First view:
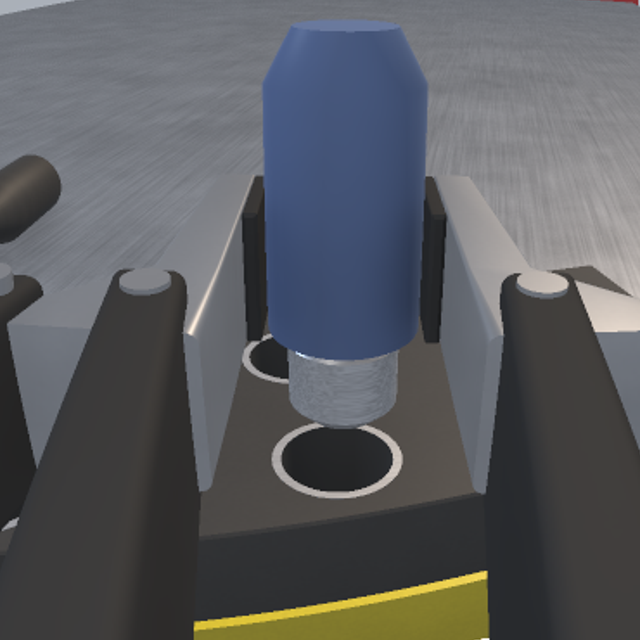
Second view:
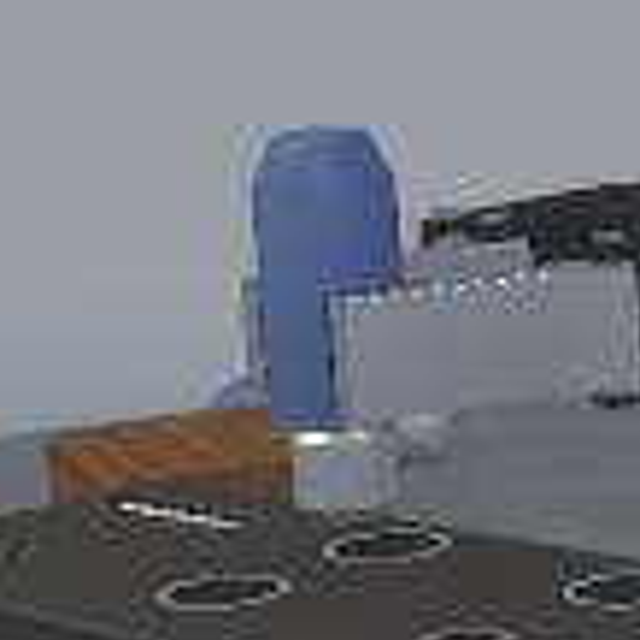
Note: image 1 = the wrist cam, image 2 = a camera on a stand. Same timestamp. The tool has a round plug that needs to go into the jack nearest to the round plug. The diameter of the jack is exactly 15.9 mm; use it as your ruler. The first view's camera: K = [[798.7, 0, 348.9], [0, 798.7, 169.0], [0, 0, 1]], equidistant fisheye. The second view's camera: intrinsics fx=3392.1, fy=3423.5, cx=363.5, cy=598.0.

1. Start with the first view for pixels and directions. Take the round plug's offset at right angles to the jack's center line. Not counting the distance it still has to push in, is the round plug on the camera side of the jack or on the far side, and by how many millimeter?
On the far side, 5 mm.

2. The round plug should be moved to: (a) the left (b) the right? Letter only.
a

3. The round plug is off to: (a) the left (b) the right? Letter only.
b

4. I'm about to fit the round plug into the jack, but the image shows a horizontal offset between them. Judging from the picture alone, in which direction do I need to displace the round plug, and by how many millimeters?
Left, 1 mm.
